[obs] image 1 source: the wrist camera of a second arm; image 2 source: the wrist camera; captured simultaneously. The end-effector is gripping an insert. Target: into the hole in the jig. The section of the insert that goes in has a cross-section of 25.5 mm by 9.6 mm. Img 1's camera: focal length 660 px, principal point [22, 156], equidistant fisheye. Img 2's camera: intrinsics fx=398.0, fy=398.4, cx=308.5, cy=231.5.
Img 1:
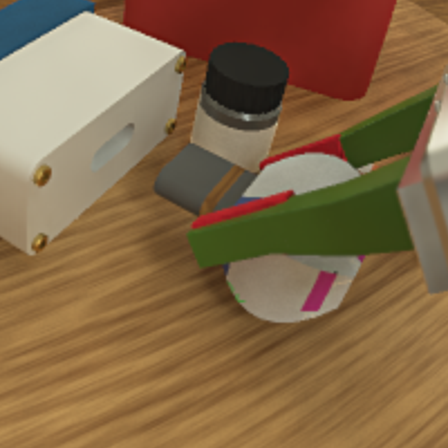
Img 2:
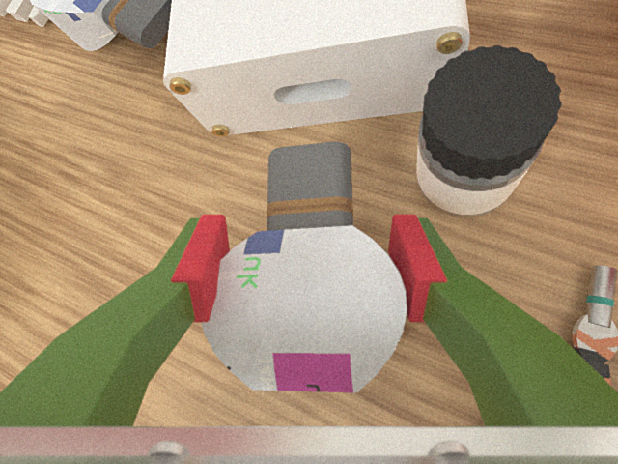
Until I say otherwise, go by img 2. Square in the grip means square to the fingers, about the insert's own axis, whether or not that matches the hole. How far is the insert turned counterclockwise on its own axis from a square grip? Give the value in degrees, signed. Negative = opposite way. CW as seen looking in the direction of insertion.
13
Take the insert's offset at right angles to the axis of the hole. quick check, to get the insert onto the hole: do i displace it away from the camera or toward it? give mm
away from the camera, 4.2 mm
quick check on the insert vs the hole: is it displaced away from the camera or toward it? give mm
toward the camera, 4.2 mm
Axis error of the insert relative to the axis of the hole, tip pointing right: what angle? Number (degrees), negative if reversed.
0
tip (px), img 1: [173, 167]
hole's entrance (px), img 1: [113, 146]
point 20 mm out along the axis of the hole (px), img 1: [162, 172]
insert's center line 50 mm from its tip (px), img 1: [310, 238]
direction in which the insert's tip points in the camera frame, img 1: [-0.76, -0.43, 0.49]
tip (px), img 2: [309, 151]
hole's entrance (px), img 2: [312, 92]
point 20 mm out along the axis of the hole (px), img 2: [312, 147]
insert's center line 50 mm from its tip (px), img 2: [309, 319]
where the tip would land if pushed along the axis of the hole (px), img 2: [309, 84]
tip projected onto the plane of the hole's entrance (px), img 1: [114, 137]
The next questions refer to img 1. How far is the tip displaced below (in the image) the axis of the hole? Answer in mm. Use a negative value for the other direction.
-3.1
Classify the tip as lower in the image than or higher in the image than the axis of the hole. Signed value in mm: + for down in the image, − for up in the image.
-3.1
